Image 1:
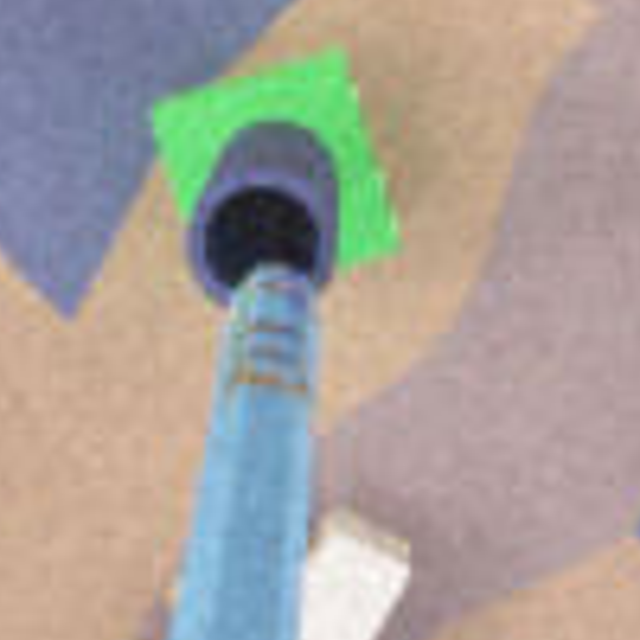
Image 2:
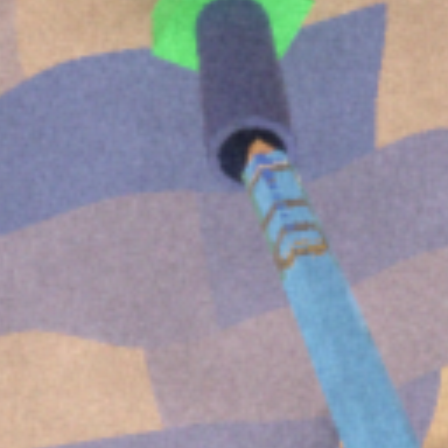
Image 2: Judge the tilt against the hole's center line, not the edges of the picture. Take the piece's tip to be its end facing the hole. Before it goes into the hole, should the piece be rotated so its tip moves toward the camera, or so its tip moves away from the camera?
It should be rotated so its tip moves toward the camera.

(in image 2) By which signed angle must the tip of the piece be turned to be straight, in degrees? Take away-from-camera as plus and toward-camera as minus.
-5°

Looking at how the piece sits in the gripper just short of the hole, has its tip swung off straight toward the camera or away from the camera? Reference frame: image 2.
Its tip has swung 5° away from the camera.

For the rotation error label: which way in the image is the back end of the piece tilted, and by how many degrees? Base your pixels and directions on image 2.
Right, 7°

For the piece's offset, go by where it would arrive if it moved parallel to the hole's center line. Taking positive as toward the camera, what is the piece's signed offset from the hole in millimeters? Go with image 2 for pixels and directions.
+3 mm
